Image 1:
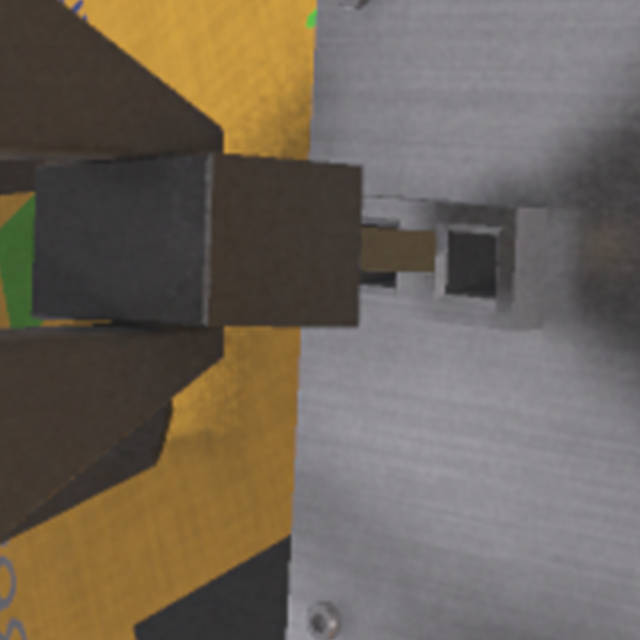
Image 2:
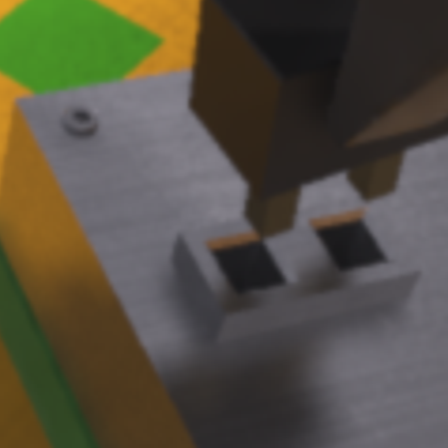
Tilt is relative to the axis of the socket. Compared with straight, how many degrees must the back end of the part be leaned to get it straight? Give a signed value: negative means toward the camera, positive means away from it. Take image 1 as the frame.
-7°
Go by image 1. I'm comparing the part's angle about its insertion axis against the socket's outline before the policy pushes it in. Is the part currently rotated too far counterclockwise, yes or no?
Yes.
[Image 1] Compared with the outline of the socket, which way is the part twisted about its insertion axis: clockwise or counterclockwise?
It's twisted counterclockwise.
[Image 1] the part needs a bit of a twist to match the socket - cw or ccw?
cw
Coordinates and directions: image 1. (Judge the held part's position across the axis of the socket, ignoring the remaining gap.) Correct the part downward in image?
Yes
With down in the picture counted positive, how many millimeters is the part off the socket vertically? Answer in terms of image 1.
-0.8 mm
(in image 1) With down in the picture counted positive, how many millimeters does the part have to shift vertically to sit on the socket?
0.8 mm
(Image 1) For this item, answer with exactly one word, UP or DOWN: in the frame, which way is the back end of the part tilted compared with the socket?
UP
